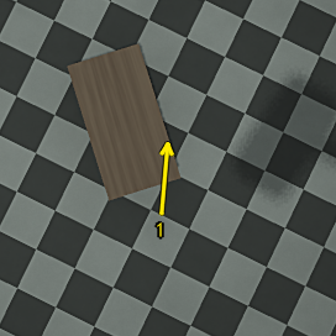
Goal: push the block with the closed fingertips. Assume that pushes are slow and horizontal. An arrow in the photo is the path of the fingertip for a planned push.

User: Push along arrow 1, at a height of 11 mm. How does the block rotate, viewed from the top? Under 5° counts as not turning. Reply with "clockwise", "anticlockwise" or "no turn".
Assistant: anticlockwise
